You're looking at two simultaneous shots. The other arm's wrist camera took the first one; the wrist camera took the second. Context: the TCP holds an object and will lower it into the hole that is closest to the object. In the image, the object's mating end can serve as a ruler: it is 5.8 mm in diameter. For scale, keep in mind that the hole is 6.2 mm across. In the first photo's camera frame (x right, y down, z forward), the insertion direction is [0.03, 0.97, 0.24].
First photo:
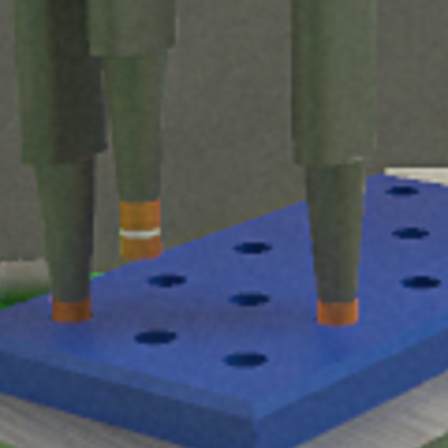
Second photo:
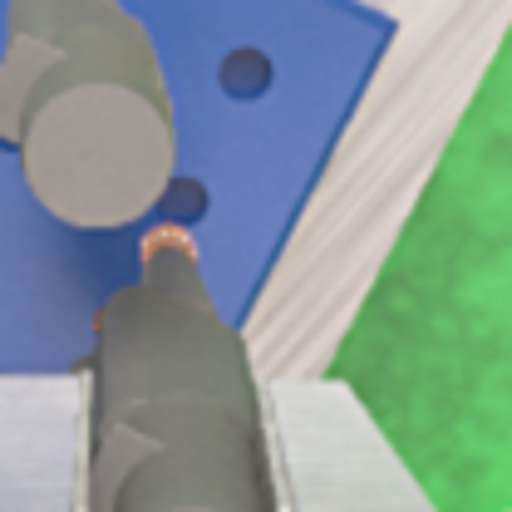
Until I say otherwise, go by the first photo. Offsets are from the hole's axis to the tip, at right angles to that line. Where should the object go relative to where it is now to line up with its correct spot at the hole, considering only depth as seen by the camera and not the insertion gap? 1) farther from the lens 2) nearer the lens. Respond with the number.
2
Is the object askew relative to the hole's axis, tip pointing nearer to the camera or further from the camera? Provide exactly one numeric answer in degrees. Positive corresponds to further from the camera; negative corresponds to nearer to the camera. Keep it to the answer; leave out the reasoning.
-3
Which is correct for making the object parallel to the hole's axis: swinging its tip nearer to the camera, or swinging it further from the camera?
further
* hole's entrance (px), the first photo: (155, 337)
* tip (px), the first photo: (141, 255)
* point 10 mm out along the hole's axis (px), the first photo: (153, 269)
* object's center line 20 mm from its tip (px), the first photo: (136, 114)
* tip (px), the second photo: (168, 250)
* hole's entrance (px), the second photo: (181, 202)
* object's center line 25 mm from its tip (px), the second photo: (174, 324)
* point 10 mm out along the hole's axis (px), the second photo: (188, 226)
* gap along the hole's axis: 11.2 mm
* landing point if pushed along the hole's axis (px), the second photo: (161, 222)
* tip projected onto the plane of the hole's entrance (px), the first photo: (144, 331)
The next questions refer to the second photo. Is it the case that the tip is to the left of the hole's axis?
yes
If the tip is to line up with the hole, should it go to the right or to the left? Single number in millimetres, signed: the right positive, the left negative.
+2.8
